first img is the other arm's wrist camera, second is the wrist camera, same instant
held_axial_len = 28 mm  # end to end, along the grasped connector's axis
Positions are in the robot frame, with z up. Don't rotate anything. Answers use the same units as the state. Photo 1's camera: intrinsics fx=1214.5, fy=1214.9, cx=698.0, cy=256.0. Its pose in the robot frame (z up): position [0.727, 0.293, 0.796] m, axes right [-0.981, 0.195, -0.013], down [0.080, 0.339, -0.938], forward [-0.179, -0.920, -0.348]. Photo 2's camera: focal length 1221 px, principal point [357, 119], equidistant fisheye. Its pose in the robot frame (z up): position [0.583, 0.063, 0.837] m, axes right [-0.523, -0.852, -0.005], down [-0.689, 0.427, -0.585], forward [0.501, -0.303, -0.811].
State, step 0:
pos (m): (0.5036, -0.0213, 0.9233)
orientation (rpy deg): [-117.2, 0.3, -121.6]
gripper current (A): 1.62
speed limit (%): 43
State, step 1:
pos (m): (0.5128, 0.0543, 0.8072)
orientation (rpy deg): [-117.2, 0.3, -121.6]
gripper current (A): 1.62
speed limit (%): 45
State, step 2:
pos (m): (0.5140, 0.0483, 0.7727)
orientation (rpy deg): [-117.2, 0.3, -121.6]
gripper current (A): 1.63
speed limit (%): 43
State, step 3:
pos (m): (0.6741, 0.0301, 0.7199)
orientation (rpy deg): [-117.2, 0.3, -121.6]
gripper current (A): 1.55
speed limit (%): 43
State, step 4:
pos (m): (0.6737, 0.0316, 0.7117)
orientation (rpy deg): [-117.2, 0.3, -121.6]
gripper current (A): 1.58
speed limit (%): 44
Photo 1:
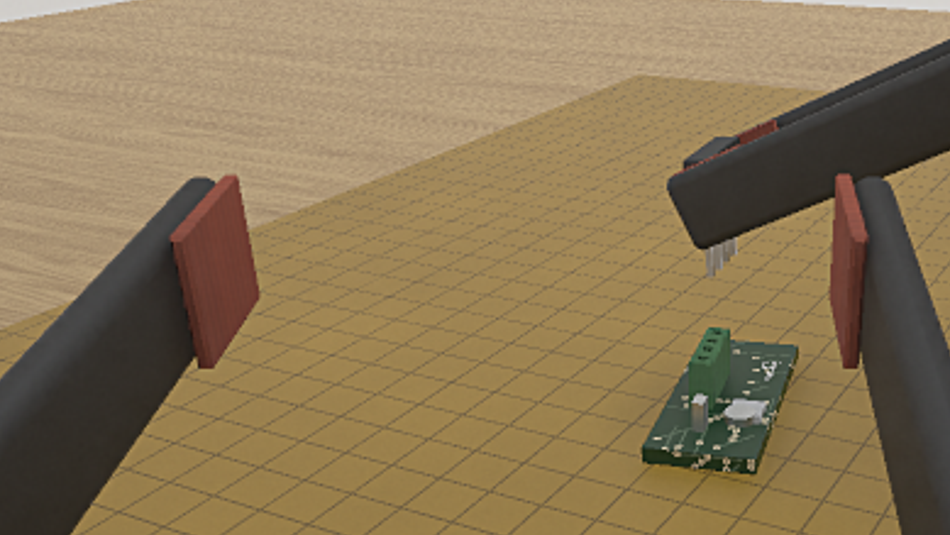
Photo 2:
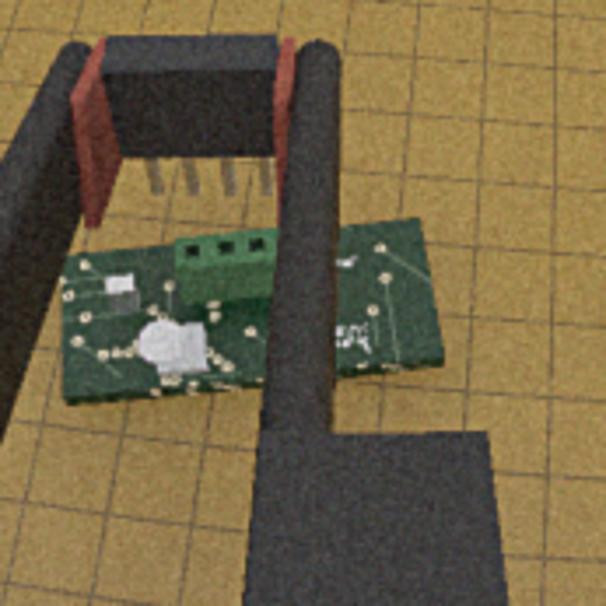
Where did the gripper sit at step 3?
(0.6741, 0.0301, 0.7199)

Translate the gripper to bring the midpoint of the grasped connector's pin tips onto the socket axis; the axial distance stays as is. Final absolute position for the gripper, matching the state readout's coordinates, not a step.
(0.6761, 0.0278, 0.7117)
